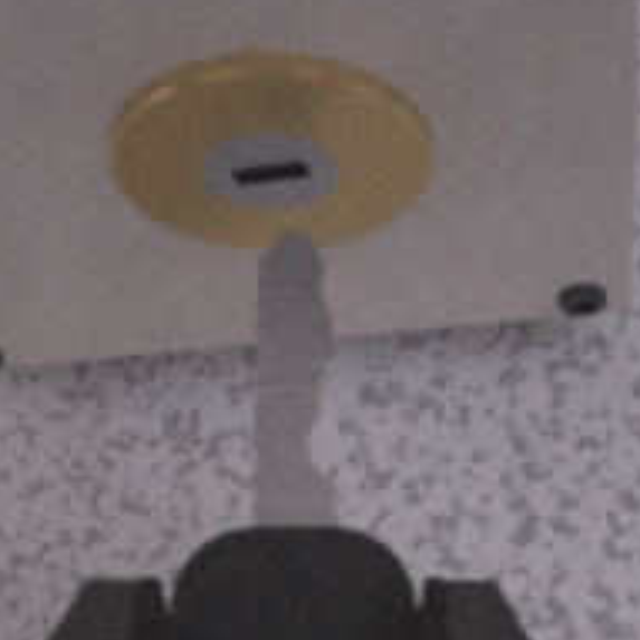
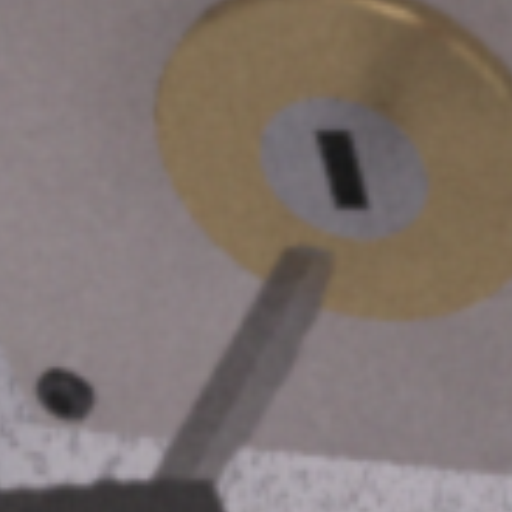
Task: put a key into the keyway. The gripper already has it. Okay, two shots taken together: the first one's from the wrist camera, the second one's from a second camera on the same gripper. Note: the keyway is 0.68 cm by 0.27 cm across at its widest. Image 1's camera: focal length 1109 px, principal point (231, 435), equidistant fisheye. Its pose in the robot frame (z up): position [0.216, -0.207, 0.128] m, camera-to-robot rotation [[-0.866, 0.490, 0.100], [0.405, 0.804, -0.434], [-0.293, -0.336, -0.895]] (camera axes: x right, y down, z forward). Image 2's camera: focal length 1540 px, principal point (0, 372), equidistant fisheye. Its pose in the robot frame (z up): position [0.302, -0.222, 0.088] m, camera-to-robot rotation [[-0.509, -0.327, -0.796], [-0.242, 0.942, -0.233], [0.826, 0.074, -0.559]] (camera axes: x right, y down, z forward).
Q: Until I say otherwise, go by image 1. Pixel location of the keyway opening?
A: (270, 173)
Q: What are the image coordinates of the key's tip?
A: (295, 237)
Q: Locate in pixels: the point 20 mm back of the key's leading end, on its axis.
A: (295, 462)
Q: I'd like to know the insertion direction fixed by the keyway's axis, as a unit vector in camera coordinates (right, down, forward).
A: [0.03, -0.94, 0.34]
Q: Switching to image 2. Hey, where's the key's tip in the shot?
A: (317, 258)
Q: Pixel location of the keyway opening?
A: (342, 170)
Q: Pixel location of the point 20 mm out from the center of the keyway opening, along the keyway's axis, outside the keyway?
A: (243, 368)
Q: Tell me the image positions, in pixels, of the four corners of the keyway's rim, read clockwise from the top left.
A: (314, 130), (350, 130), (370, 209), (335, 208)
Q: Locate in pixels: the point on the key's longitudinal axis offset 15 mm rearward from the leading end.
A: (230, 414)
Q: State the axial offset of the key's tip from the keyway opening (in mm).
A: 6.8
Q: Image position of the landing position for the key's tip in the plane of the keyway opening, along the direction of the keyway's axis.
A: (347, 196)
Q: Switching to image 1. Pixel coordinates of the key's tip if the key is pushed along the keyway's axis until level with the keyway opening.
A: (296, 171)
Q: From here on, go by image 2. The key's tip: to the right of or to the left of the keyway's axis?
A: Right
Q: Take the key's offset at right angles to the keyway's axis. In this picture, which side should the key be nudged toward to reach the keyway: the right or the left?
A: It should be nudged toward the left.
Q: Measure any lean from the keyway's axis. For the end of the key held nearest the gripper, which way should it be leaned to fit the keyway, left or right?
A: right
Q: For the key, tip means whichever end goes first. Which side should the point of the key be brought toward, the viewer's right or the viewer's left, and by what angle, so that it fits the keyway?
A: The viewer's left, 2°
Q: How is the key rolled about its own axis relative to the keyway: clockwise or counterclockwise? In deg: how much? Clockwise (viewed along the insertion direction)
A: 12 degrees clockwise
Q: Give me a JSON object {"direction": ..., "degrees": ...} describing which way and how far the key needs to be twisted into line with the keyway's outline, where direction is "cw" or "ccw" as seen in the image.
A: {"direction": "ccw", "degrees": 12}
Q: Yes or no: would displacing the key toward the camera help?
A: Yes
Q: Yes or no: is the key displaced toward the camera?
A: No
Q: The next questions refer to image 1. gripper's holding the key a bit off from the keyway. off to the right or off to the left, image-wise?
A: to the right
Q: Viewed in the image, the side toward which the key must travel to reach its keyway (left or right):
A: Left
